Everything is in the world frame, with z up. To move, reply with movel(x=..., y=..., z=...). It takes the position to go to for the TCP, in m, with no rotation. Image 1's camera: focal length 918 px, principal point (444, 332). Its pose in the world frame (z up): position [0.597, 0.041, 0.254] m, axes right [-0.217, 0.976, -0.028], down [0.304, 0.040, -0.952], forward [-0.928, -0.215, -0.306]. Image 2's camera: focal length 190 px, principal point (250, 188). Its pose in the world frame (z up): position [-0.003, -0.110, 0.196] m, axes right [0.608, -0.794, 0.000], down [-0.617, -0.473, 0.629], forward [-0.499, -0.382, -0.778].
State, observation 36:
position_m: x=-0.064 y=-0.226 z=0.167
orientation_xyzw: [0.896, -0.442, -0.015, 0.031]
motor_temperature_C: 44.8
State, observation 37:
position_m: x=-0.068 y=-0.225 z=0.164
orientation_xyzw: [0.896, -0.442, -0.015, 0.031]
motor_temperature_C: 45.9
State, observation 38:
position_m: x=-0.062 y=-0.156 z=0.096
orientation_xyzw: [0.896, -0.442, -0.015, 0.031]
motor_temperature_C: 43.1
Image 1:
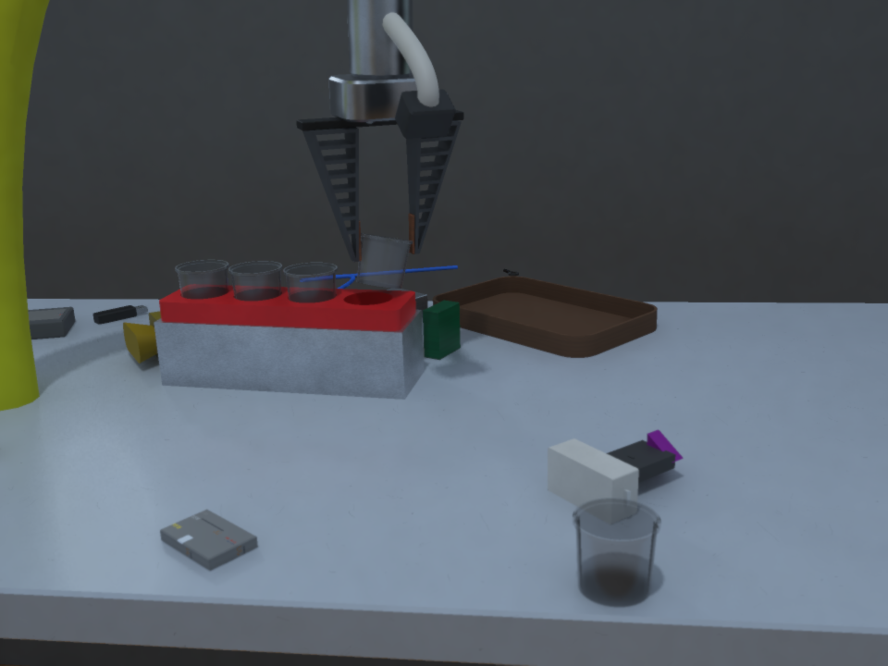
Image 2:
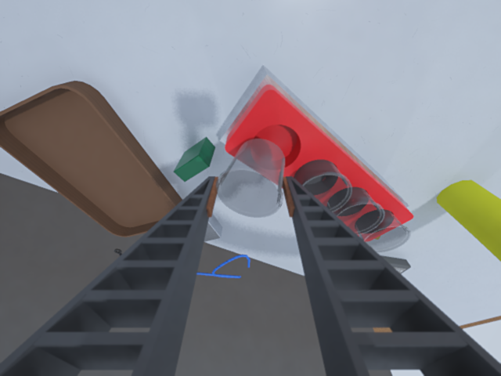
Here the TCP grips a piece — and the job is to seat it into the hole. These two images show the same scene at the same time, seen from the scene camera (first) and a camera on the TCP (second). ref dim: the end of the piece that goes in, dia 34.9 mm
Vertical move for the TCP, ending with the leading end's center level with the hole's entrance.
movel(x=-0.062, y=-0.156, z=0.088)

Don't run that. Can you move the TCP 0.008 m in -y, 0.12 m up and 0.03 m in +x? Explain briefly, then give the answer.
Now at x=-0.062 y=-0.156 z=0.096
Move by x=0.030 y=-0.008 z=0.120
x: -0.062 + 0.030 = -0.032
y: -0.156 - 0.008 = -0.164
z: 0.096 + 0.120 = 0.216
=> movel(x=-0.032, y=-0.164, z=0.216)
